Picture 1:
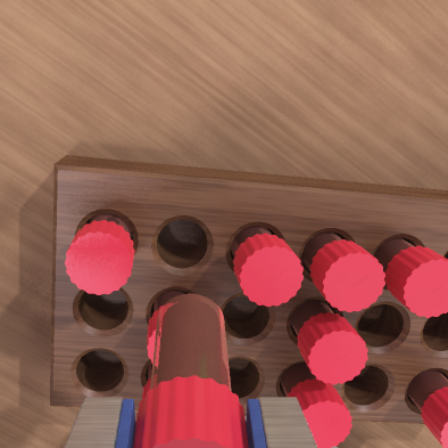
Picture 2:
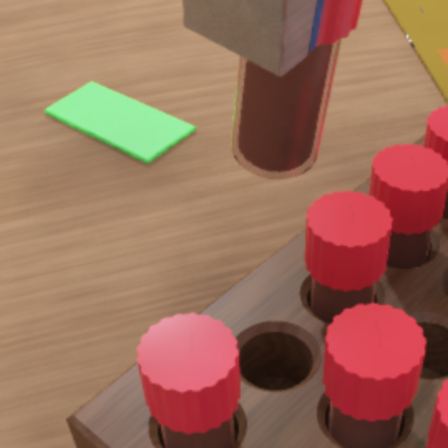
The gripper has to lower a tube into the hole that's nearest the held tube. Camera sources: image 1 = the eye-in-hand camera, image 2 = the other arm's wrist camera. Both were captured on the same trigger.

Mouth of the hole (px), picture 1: (182, 245)
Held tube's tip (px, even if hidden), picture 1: (190, 319)
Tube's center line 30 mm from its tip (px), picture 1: (190, 410)
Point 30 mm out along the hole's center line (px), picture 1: (187, 275)
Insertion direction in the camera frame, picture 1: [-0.06, -0.31, 0.95]
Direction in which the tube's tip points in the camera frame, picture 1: [0.00, -0.47, 0.88]
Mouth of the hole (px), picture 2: (275, 355)
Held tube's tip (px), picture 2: (274, 151)
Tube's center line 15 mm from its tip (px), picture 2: (283, 89)
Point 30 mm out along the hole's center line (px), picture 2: (275, 264)
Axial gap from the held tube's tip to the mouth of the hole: 60.2 mm
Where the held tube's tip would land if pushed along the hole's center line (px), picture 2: (273, 358)
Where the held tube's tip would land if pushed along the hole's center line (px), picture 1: (179, 246)

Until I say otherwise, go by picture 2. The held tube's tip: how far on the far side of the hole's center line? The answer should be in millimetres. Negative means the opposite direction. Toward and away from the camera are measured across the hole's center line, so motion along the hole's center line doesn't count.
-1.0

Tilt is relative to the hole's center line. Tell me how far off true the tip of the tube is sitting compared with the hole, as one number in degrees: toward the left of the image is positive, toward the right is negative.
6°

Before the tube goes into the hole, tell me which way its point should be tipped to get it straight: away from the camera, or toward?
Toward

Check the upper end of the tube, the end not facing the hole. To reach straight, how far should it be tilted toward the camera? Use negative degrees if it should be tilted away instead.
-8°

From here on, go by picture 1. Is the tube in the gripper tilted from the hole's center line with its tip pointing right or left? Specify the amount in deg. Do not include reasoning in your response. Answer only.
Right, 5 degrees

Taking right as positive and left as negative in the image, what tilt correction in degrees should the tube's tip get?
-5°
